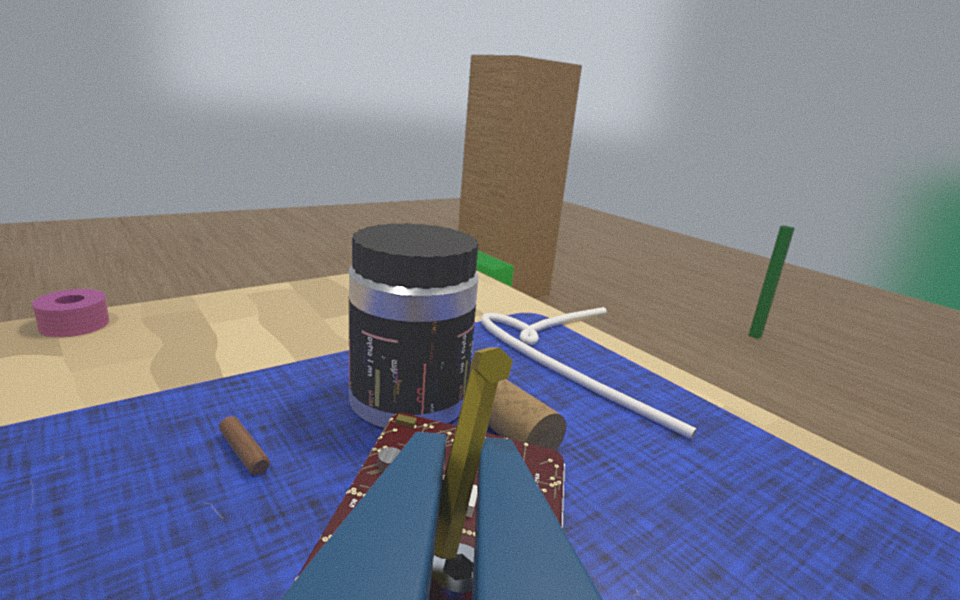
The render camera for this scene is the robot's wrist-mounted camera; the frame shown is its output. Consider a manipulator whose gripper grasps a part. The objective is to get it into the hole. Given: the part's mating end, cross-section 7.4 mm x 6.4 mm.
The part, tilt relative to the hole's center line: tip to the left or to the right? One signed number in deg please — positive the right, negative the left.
-2
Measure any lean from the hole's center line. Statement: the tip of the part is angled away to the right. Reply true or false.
false
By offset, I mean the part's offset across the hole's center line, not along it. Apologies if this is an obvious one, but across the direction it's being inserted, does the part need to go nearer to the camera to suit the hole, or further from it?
further
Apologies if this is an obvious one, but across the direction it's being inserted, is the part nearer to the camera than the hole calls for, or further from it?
nearer
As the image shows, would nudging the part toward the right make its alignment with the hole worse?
No
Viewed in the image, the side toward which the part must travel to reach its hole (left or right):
Right
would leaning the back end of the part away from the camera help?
no
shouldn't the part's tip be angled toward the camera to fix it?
no
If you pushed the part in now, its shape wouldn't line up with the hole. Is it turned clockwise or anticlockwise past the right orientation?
It's turned anticlockwise past it.
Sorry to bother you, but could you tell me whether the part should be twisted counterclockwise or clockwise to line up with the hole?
Clockwise
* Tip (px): x=441, y=553
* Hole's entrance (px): x=458, y=566
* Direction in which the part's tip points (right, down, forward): [-0.24, 0.96, -0.11]
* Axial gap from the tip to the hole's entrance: 4 mm
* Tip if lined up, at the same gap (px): x=461, y=552
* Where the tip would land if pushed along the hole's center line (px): x=438, y=567
